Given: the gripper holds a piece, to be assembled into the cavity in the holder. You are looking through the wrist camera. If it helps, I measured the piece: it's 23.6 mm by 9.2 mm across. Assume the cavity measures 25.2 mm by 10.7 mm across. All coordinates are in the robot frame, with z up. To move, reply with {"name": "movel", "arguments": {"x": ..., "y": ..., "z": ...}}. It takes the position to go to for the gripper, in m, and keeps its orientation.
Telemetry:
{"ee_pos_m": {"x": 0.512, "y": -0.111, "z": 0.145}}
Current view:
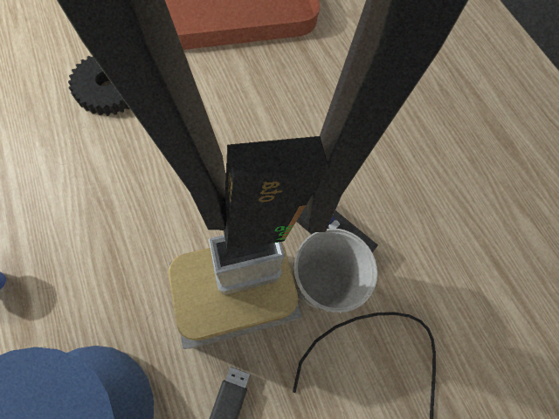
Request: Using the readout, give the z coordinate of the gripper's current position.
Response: 0.145
